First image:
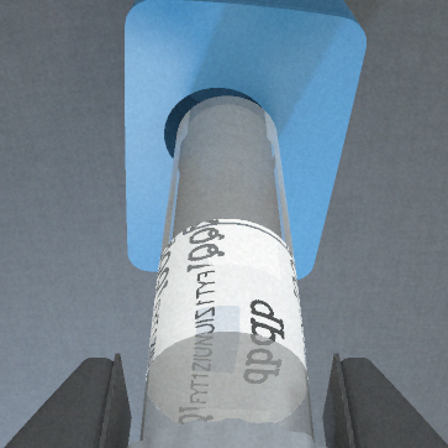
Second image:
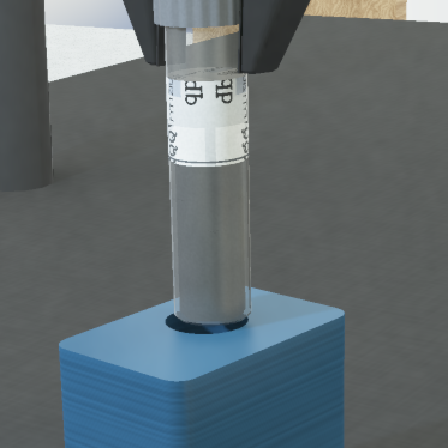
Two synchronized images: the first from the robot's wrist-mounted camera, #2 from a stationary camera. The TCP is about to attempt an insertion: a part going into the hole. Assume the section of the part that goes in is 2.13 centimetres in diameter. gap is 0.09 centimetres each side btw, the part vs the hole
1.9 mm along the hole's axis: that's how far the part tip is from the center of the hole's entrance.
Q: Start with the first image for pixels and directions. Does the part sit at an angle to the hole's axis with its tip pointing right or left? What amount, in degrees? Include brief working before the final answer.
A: Tip at (227, 138)
50 mm back along its center line: (227, 298)
If it were straight, that would be at (227, 298)
The difference has a component of 0.0 px right
At about 6.71 px/mm, that's 0.0 / 6.71 = 0.0 mm
Its rear end leans asin(0.0 / 50) = 0° that way
=> 0°
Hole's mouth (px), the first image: (217, 135)
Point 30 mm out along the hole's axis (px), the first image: (215, 214)
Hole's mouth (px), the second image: (206, 320)
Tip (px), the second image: (212, 314)
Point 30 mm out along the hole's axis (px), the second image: (203, 215)
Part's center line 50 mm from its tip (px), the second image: (208, 137)
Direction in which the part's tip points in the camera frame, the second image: [0.05, 0.95, 0.32]
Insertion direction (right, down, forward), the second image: [0.05, 0.95, 0.32]
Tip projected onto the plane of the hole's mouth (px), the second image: (212, 321)
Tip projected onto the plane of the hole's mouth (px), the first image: (227, 134)
